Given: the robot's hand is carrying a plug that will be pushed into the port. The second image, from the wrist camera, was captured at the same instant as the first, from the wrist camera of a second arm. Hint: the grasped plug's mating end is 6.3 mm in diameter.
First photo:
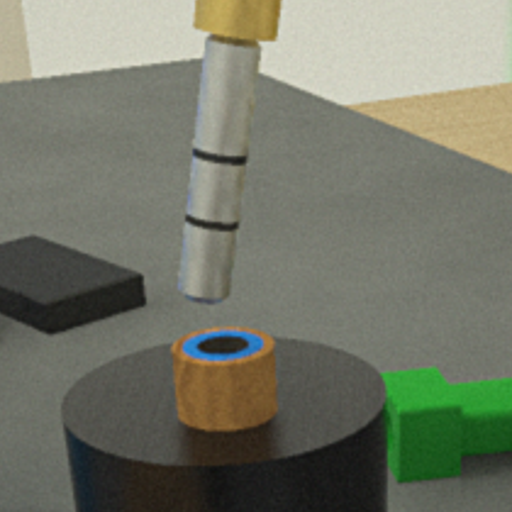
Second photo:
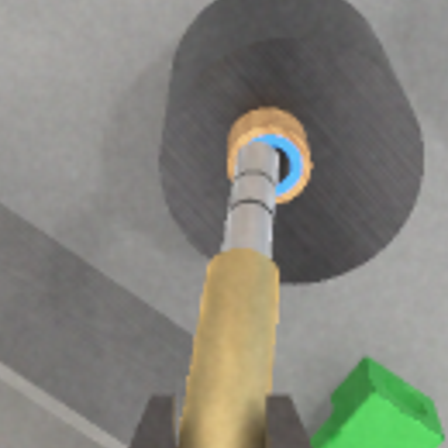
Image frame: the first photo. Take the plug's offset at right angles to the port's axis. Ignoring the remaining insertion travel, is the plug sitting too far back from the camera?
No.
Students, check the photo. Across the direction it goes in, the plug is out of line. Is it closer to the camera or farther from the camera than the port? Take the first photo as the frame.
Closer
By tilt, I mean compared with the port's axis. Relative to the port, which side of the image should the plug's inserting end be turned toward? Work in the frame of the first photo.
Right
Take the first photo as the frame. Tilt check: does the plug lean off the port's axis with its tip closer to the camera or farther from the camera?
Closer
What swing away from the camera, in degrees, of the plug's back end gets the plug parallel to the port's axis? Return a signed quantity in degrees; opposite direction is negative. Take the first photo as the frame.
-3
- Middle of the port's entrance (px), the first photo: (223, 345)
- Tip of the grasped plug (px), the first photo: (203, 298)
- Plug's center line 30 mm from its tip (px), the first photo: (234, 33)
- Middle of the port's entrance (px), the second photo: (269, 165)
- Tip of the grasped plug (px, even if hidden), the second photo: (258, 156)
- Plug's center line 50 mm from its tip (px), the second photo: (229, 386)
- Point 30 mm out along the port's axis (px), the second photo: (278, 247)
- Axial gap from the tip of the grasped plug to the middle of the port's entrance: 7.9 mm
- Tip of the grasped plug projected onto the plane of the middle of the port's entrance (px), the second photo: (256, 138)
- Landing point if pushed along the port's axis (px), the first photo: (208, 359)
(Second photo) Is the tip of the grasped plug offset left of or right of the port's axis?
Left
